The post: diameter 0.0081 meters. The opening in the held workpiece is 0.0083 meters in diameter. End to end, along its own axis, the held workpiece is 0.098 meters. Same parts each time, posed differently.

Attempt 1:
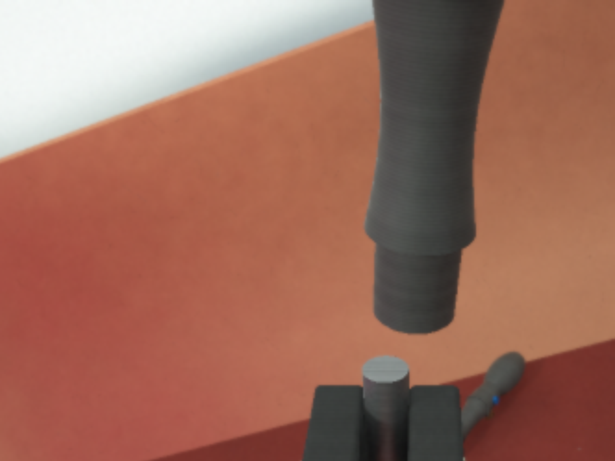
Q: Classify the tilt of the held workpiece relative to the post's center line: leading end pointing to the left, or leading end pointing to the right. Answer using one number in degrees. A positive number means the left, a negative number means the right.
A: +4
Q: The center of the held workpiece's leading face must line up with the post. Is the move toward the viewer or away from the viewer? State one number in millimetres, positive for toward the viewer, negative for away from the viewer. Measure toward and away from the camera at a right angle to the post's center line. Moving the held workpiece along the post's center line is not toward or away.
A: +1
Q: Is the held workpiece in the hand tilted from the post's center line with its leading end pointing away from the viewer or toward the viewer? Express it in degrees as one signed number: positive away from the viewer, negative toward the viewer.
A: +2
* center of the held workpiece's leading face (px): (413, 312)
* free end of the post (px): (385, 368)

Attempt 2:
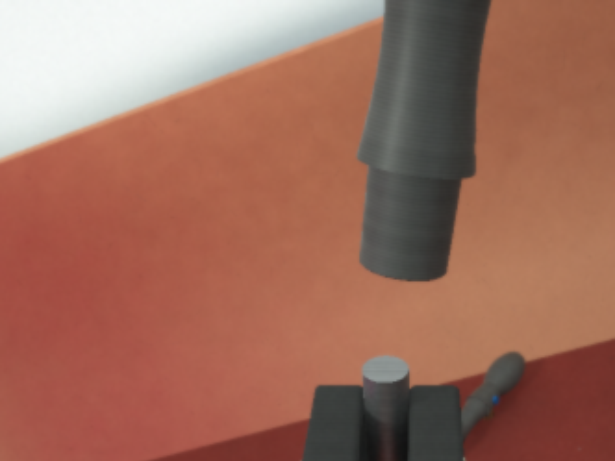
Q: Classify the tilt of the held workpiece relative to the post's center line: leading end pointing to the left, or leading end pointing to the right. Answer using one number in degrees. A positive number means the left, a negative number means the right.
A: +8
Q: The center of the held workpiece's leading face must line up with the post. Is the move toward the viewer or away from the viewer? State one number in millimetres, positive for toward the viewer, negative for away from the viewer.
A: -3
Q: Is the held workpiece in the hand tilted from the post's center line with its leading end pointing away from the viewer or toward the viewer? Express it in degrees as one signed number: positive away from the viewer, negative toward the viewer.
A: -9
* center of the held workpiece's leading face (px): (402, 266)
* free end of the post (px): (385, 368)

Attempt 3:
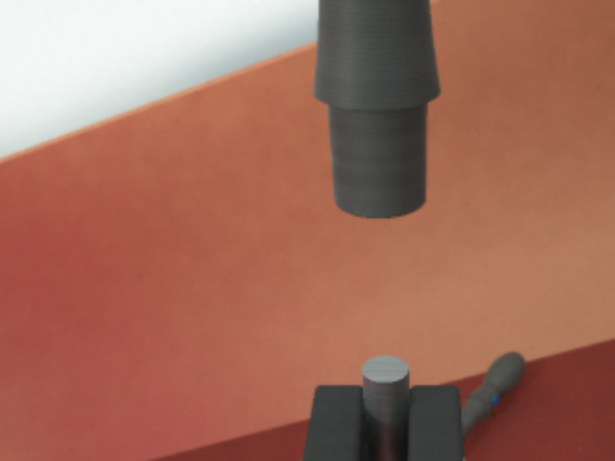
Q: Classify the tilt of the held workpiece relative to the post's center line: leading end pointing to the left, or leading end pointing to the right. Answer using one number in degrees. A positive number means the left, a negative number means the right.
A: 0
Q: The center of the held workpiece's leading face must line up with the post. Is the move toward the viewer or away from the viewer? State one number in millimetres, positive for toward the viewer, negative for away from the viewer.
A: 0
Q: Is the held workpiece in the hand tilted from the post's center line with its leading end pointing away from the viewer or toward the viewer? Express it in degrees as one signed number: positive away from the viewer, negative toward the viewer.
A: 0
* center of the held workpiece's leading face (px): (380, 200)
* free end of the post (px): (385, 368)

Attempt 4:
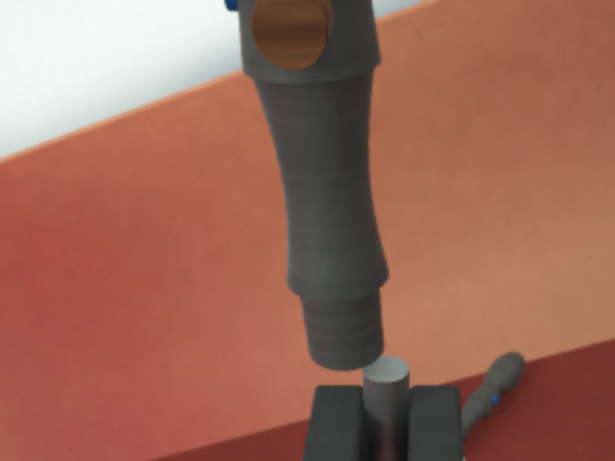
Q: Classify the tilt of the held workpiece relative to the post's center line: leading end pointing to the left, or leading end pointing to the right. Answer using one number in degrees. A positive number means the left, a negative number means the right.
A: -2
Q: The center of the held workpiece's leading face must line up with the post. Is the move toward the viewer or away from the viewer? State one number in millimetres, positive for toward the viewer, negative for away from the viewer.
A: +6
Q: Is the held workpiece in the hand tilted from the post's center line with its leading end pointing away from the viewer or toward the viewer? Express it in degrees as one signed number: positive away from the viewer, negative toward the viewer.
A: +1
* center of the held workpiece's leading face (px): (347, 349)
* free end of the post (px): (385, 368)

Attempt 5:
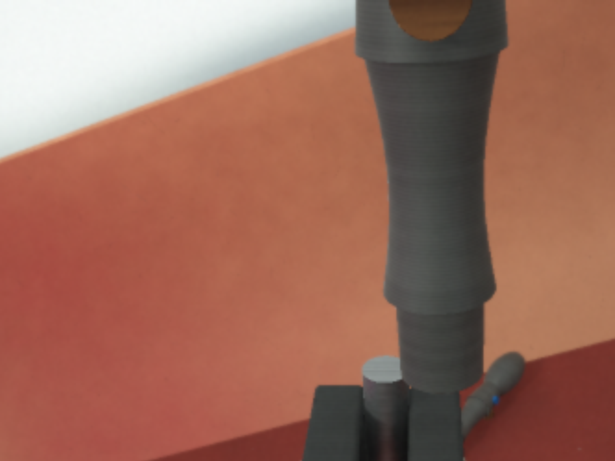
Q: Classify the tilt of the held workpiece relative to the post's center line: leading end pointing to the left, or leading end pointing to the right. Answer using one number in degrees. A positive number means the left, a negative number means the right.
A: -3
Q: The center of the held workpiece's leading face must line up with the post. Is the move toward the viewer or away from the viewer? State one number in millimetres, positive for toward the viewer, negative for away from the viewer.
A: -7
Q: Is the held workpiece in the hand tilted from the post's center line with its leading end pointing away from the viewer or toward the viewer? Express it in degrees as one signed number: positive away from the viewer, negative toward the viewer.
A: -3
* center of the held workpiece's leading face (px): (442, 371)
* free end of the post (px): (385, 368)
